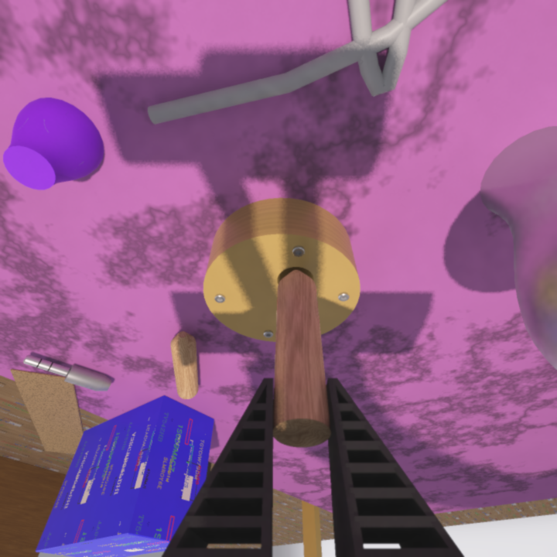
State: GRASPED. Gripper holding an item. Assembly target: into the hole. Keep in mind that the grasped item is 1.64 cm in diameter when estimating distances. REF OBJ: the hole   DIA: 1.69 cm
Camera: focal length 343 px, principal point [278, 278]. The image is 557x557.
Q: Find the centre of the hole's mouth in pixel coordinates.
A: [295, 280]
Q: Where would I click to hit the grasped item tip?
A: [296, 274]
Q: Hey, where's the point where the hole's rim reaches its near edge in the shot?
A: [294, 266]
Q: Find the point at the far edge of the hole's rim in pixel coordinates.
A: [296, 292]
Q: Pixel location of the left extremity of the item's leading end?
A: [290, 274]
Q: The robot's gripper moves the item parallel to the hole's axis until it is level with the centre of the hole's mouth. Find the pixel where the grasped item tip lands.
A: [296, 272]
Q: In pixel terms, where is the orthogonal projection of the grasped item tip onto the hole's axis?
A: [295, 282]
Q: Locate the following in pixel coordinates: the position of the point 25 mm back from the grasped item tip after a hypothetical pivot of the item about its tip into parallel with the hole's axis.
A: [298, 318]
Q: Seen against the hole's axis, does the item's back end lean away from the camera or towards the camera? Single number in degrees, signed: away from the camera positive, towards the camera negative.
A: -6
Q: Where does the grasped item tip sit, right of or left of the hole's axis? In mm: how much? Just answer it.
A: 0 mm
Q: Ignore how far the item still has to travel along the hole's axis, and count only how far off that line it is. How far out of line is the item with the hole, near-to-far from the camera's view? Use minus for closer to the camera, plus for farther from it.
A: -5 mm
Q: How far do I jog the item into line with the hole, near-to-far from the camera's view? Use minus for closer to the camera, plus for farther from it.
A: +5 mm
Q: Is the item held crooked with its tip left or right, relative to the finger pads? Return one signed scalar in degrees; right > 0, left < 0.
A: 1
